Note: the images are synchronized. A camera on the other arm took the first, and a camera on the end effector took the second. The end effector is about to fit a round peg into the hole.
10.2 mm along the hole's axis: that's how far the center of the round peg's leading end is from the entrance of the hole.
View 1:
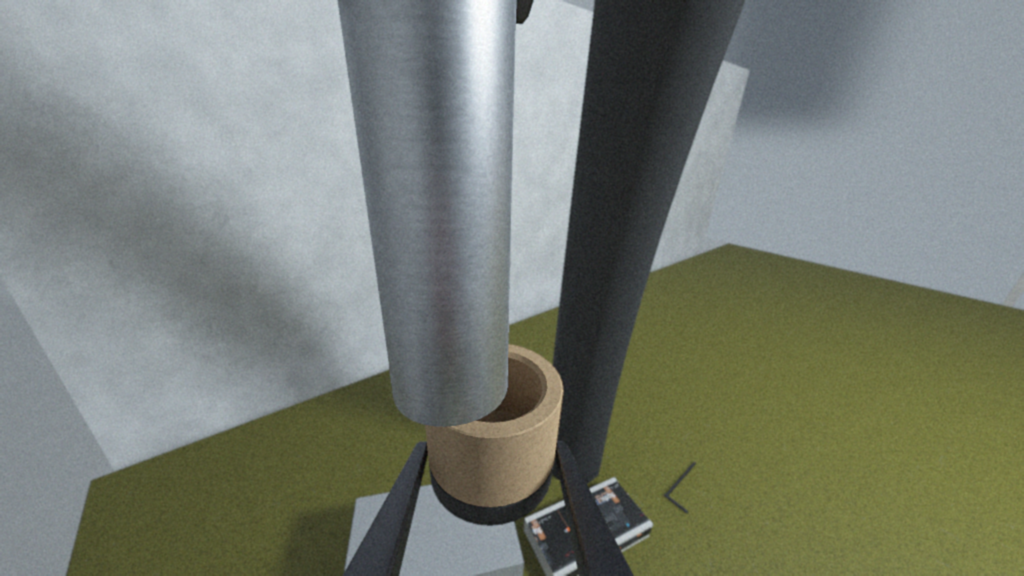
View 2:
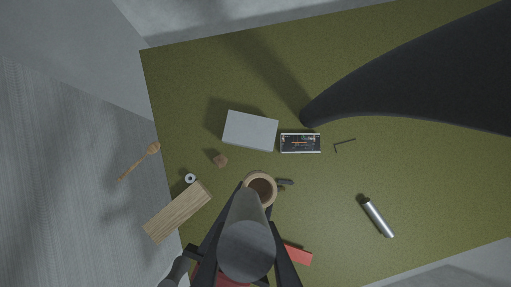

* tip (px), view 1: [451, 384]
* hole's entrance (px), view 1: [493, 381]
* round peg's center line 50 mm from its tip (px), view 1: [440, 182]
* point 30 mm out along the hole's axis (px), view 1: [495, 292]
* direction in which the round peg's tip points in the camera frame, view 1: [-0.02, 0.91, 0.41]
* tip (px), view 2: [246, 200]
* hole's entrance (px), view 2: [259, 190]
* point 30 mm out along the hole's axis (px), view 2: [261, 196]
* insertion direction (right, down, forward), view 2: [-0.05, 0.06, 1.00]
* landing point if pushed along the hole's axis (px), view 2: [246, 198]
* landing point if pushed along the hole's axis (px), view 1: [453, 414]
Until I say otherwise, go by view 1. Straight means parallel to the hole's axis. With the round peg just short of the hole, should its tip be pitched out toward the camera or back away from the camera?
Back away from the camera
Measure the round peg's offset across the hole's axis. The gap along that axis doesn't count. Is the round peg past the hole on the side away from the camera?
No
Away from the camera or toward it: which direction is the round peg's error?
Toward the camera.
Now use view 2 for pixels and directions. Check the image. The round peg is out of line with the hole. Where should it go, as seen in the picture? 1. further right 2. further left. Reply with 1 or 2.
1
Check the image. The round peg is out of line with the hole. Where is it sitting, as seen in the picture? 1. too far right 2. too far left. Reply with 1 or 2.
2
